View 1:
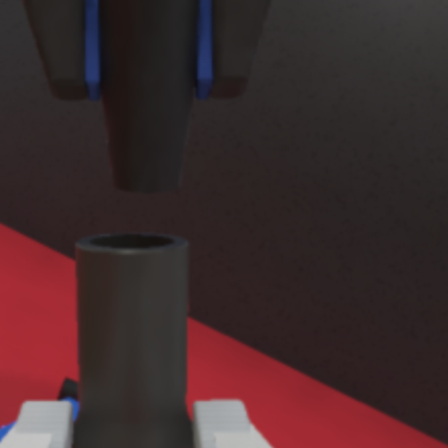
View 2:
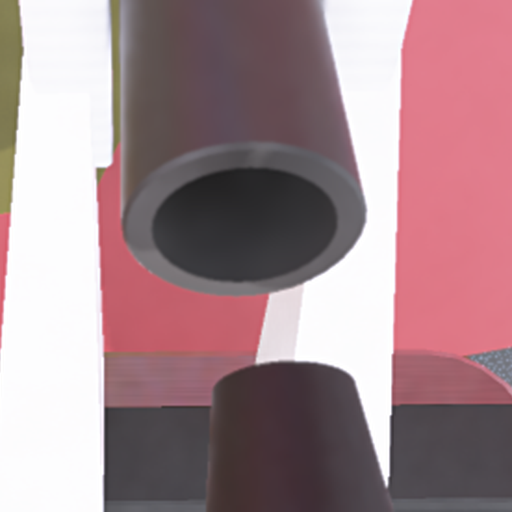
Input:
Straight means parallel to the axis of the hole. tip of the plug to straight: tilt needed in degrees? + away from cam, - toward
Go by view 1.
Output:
-7°

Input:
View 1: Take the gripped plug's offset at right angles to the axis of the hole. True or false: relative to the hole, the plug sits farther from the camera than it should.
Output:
False

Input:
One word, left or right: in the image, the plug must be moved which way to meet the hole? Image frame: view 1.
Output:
left
